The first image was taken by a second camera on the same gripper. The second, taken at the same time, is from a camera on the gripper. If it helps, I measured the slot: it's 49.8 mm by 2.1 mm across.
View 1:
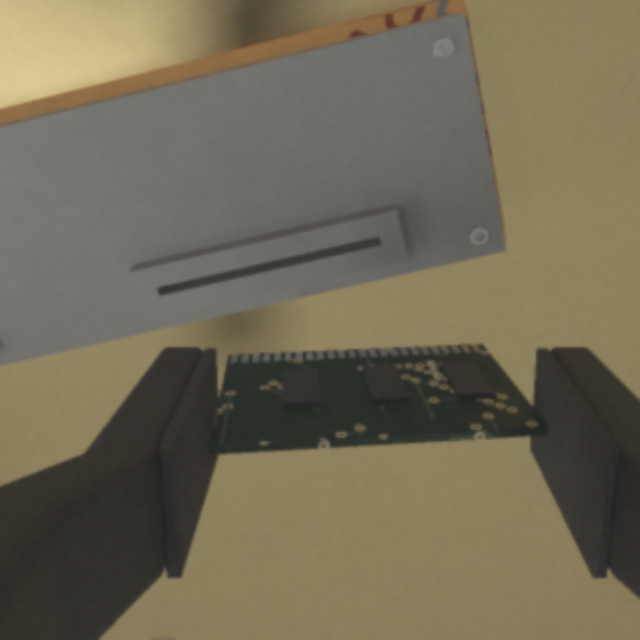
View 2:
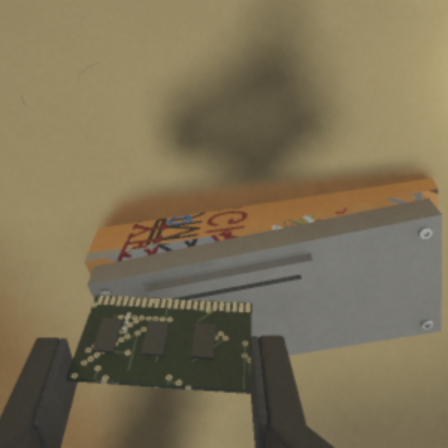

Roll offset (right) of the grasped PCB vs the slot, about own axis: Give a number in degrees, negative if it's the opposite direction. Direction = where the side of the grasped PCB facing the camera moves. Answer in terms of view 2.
13
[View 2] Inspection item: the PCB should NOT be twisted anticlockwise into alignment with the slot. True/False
False
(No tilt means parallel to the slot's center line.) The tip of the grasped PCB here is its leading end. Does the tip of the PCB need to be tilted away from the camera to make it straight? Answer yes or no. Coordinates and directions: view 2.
yes
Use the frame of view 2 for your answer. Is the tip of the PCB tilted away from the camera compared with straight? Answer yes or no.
no
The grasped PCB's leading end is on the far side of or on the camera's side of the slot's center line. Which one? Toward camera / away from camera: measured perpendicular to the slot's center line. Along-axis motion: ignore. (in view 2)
Camera's side
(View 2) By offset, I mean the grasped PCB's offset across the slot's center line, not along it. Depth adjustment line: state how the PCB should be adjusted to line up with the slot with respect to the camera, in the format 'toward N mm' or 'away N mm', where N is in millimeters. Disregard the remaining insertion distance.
away 9.1 mm
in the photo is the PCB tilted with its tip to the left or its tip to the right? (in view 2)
right
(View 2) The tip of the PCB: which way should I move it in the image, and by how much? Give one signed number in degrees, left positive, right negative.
4°
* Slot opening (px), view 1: [268, 266]
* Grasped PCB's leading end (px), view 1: [357, 352]
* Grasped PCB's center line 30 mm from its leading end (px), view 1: [382, 438]
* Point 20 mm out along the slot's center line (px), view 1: [258, 310]
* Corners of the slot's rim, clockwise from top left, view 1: [156, 287], [379, 236], [381, 245], [159, 296]
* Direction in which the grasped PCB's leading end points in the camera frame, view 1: [-0.09, -0.14, 0.99]
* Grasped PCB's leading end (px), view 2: [173, 300]
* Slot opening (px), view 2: [231, 289]
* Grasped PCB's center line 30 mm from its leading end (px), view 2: [156, 383]
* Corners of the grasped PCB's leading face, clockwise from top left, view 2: [97, 294], [250, 302], [250, 306], [98, 298]
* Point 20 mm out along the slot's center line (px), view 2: [232, 328]
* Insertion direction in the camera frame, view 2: [0.03, -0.54, 0.84]
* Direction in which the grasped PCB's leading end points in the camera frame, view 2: [0.10, -0.65, 0.75]
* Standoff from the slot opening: 18.1 mm
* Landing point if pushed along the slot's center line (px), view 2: [177, 266]
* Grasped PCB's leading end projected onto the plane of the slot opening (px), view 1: [353, 308]
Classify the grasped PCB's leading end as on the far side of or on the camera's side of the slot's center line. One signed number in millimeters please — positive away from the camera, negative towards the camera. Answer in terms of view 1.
9.0
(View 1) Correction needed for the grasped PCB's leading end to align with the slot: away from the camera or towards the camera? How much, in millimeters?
Towards, 9.0 mm
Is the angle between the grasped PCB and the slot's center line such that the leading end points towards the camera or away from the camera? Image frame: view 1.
Away
